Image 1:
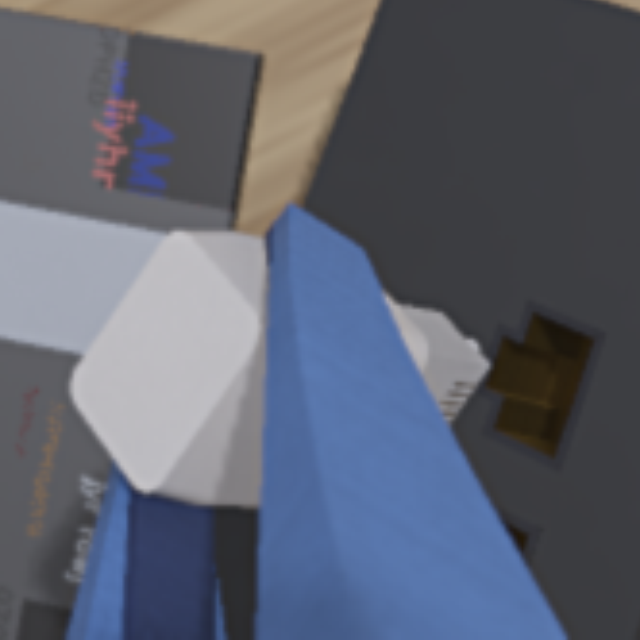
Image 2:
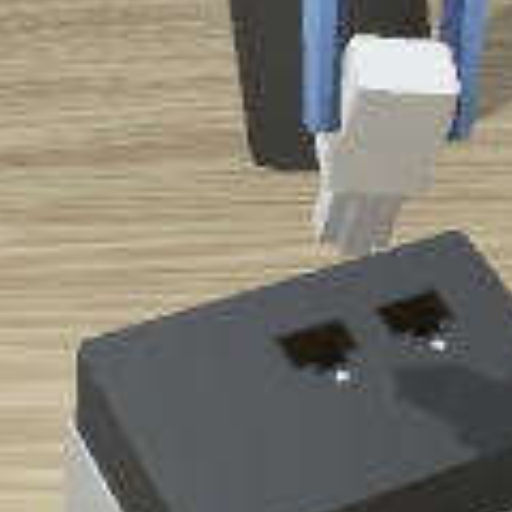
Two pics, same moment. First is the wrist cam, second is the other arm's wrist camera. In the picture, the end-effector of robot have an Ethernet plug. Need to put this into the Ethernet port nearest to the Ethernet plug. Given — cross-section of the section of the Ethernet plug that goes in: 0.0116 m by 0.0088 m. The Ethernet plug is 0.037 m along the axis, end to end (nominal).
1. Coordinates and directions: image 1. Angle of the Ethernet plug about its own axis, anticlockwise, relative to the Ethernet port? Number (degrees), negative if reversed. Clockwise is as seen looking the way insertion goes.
-19.4
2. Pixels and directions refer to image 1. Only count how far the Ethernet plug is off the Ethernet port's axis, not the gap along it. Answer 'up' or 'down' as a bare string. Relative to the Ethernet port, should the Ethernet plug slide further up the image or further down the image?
up
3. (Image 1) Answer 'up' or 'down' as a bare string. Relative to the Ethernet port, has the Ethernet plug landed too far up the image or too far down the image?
down
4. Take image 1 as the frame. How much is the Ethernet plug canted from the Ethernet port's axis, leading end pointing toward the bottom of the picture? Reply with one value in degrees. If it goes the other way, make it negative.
-3.2
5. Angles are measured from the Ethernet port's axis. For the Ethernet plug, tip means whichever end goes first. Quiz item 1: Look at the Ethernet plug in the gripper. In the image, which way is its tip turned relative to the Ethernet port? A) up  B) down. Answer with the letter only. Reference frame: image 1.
A
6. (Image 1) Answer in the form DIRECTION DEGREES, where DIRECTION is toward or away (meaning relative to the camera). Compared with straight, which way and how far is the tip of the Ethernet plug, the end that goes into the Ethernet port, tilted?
toward 5.6
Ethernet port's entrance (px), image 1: (544, 383)
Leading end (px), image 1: (429, 391)
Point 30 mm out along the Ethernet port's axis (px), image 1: (409, 347)
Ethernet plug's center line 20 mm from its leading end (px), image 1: (296, 375)
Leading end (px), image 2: (349, 231)
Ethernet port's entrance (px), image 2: (318, 343)
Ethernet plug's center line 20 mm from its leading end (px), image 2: (378, 144)
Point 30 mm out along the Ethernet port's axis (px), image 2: (338, 216)
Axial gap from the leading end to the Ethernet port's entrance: 25.0 mm
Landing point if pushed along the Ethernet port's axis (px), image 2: (331, 335)
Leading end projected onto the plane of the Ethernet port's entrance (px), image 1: (539, 417)
